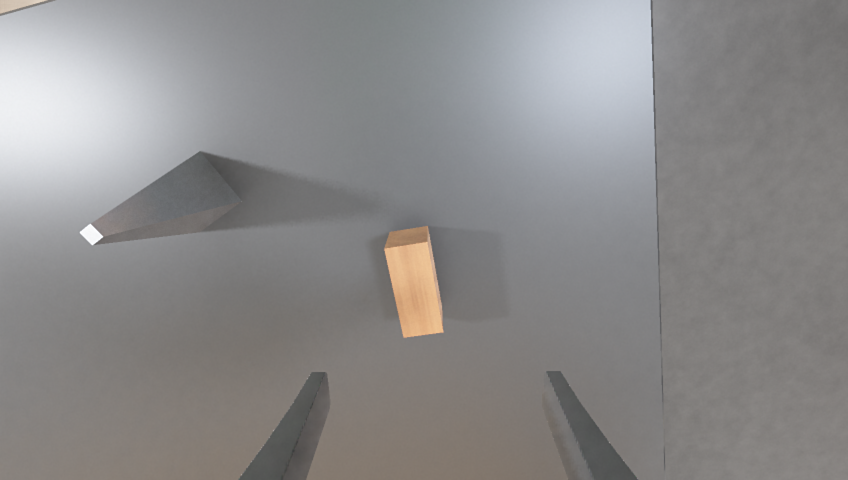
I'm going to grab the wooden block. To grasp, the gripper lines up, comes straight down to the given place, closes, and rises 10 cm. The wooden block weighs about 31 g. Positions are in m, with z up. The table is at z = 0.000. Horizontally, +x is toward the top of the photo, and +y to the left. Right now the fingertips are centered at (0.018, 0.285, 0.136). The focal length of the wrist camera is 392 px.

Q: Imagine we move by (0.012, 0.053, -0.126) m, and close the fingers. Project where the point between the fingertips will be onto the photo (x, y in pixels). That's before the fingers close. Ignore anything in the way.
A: (351, 237)

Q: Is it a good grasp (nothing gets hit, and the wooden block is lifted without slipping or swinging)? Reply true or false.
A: false
